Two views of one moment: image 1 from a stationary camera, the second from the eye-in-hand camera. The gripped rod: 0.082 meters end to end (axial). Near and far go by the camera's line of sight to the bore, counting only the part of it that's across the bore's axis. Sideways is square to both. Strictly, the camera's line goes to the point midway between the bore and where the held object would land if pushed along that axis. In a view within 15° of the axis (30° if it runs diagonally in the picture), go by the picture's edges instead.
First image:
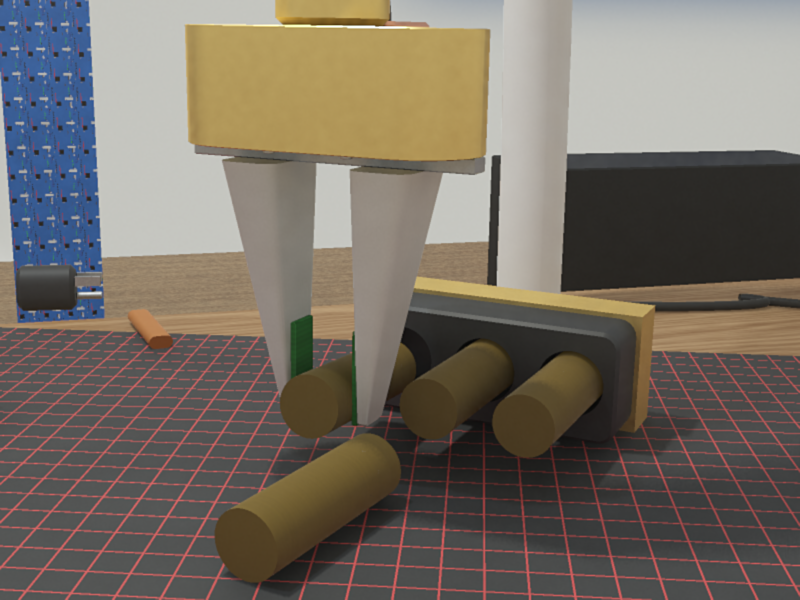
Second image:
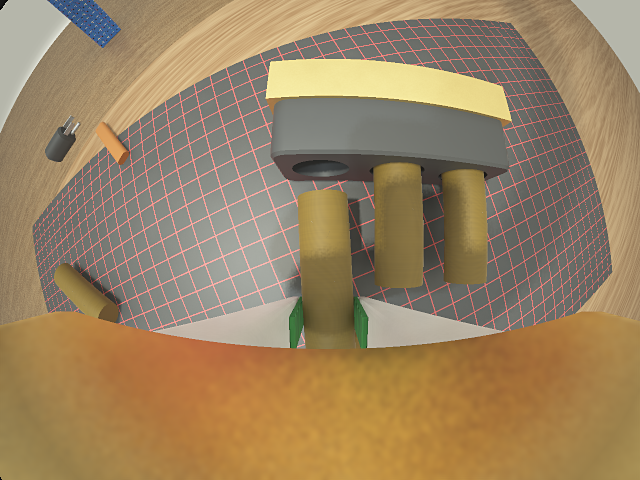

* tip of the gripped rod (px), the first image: (390, 367)
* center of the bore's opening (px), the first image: (402, 357)
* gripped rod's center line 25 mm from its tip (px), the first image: (367, 377)
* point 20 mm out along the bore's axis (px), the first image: (383, 368)
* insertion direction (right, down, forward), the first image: [0.44, -0.21, 0.87]
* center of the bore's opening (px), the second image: (320, 169)
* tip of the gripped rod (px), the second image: (322, 196)
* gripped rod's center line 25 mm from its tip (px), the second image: (324, 243)
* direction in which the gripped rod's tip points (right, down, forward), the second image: [-0.05, -1.00, 0.08]
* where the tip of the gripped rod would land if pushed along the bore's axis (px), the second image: (322, 169)
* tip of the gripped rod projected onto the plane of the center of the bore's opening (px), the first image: (404, 358)
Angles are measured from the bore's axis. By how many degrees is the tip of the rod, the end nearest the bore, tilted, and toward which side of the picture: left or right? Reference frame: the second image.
3° to the left
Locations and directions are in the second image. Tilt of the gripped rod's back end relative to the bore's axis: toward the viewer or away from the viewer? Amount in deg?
5° toward
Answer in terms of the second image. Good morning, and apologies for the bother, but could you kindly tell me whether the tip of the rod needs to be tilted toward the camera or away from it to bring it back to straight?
Toward
